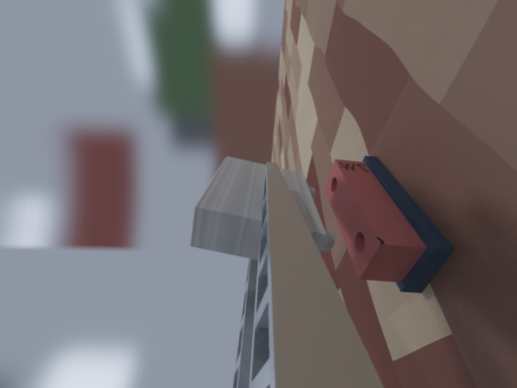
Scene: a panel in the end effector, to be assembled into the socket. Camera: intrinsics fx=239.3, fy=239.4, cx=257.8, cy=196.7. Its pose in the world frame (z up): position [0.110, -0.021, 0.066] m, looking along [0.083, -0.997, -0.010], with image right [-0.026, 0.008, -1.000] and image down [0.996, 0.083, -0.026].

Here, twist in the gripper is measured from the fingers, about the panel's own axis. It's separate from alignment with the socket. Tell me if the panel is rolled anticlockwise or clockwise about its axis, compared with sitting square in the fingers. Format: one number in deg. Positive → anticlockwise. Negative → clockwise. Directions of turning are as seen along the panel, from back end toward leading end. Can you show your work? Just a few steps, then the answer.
Across its leading end, its midline runs from (318, 221) to (323, 206)
Square in the fingers, that would run from (317, 219) to (323, 208)
So it's rolled about 18° anticlockwise
Final answer: 18
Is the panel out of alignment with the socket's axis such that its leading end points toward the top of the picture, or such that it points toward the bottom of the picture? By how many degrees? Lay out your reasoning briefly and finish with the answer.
Leading end at (320, 214)
30 mm back along its center line: (255, 199)
If it were straight, that would be at (254, 208)
The difference has a component of 8.5 px toward the top of the picture
At about 2.27 px/mm, that's 8.5 / 2.27 = 3.7 mm
Its back end leans asin(3.7 / 30) = 7° that way, so its leading end points toward the bottom of the picture
Final answer: 7° down
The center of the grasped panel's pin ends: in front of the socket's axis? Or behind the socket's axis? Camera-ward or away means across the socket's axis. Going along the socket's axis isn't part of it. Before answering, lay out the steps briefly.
Leading end at (320, 214), socket at (344, 209)
Gap along the axis ≈ 12.5 mm
Pushed straight in, it lands at (347, 216)
Its miss has a component of 3.5 px toward the viewer
Scale that way ≈ 0.93 px/mm
Offset = 3.5 / 0.93 = 3.8 mm
Final answer: In front
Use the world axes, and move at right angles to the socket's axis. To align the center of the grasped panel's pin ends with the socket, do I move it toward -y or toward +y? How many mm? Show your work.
Move toward the bottom of the picture ≈ -3.1 mm, along [0.99, 0.12, 0.06]
Move away from the viewer ≈ 3.7 mm, along [0.11, -0.99, 0.05]
y: -3.1 × 0.12 + 3.7 × -0.99 = -4.0 mm
Final answer: 4.0 mm -y
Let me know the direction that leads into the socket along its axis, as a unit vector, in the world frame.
[0.07, -0.04, -1.00]
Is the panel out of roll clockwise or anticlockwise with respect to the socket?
Anticlockwise
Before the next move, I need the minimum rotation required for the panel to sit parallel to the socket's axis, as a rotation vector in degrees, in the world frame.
[-1, 7, 0]
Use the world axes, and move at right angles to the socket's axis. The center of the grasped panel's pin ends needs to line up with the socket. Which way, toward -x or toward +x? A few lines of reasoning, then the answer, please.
Move toward the bottom of the picture ≈ -3.1 mm, along [0.99, 0.12, 0.06]
Move away from the viewer ≈ 3.7 mm, along [0.11, -0.99, 0.05]
x: -3.1 × 0.99 + 3.7 × 0.11 = -2.7 mm
Final answer: -x
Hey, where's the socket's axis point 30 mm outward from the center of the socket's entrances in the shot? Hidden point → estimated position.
(281, 203)
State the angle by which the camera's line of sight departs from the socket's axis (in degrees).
67
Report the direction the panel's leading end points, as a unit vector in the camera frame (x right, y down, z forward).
[0.98, 0.21, 0.05]
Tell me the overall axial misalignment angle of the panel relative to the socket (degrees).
7
